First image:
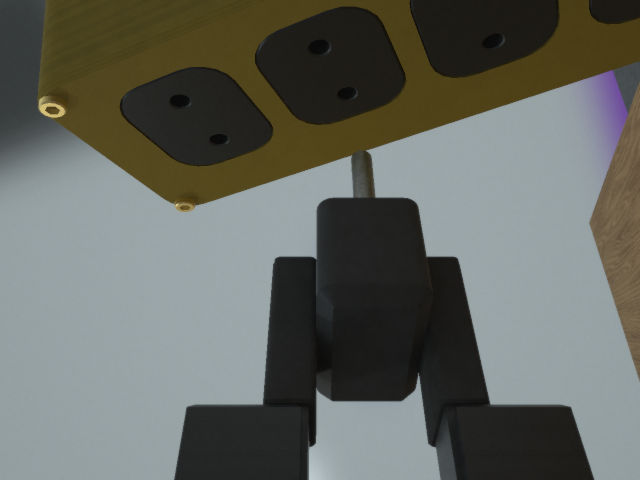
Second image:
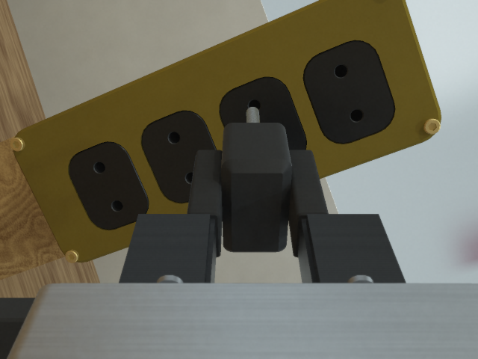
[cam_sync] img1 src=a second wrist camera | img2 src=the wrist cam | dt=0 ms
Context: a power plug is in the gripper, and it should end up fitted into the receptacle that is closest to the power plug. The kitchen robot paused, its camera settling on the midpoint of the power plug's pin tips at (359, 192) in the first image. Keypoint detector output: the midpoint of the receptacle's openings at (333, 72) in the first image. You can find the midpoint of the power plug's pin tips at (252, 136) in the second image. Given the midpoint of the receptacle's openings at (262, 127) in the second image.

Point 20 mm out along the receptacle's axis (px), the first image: (345, 140)
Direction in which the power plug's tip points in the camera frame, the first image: [0.00, -0.69, 0.72]
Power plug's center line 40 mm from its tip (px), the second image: (255, 204)
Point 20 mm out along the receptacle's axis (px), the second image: (258, 133)
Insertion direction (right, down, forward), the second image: [0.12, -0.23, 0.97]
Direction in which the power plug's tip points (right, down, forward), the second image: [0.00, -0.55, 0.83]
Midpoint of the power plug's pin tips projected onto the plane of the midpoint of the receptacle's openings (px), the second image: (259, 125)
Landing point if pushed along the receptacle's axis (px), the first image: (338, 74)
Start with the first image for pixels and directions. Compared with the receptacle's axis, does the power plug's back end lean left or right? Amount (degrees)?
Left, 4 degrees
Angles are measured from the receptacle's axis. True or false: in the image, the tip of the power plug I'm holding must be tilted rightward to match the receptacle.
False
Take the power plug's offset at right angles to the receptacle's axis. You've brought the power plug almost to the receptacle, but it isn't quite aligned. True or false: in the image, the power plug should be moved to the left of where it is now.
True
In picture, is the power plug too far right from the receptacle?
Yes
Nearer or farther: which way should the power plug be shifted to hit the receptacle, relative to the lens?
Nearer
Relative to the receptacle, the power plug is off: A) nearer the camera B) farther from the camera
B
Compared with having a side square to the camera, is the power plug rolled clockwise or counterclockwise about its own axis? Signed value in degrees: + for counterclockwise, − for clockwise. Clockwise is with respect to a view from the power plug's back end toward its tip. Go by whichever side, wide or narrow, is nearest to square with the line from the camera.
-6
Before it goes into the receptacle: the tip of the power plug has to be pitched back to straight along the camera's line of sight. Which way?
Toward the lens
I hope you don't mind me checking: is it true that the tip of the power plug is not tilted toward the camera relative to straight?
Yes
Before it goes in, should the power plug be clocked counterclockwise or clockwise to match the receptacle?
counterclockwise
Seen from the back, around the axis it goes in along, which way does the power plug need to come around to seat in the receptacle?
Counterclockwise
